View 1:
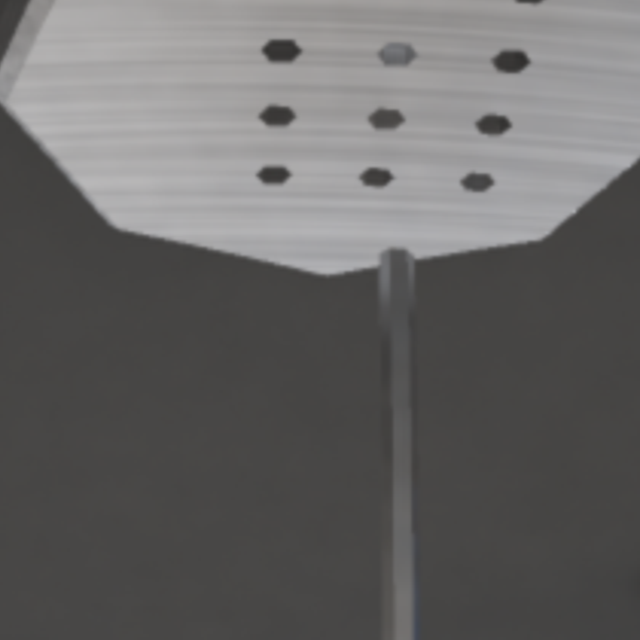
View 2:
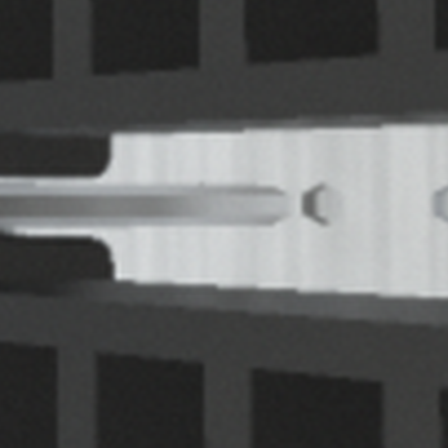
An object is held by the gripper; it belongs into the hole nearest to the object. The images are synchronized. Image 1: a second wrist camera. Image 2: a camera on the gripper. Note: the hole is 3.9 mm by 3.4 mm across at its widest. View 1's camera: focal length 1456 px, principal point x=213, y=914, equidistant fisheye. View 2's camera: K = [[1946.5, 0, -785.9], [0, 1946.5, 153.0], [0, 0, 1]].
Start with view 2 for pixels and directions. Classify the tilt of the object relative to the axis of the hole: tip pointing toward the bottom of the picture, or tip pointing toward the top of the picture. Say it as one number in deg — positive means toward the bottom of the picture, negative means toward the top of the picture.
1
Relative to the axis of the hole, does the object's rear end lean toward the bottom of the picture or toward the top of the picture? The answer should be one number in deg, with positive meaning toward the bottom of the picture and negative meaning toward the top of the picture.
-1
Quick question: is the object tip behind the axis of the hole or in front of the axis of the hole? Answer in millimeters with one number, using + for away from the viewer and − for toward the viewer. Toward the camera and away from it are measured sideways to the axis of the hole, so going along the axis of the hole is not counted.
-1
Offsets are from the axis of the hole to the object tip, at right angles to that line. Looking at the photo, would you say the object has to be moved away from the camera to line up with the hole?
Yes
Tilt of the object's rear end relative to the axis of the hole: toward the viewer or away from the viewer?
away
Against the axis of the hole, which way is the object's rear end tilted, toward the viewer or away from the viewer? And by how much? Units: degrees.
away, 10°
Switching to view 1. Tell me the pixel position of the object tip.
x=396, y=252
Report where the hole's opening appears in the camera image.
x=386, y=119
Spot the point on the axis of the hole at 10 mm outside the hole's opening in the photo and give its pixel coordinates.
x=391, y=198
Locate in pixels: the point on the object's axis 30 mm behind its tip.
x=401, y=563
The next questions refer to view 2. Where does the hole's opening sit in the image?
x=323, y=204
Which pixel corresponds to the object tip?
x=274, y=205
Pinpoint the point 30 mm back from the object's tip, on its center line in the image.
x=61, y=205
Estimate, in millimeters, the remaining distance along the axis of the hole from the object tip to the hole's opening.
17 mm
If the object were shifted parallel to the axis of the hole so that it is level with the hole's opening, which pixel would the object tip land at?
x=340, y=203
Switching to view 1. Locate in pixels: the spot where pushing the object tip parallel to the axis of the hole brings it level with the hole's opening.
x=386, y=111
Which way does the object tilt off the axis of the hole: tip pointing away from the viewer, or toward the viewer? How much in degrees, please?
toward, 10°
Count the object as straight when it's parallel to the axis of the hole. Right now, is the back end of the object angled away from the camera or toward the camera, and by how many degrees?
Away from the camera, 10 degrees
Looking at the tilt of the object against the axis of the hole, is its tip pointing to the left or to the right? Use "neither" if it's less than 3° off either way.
neither
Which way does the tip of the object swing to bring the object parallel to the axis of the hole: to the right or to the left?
left
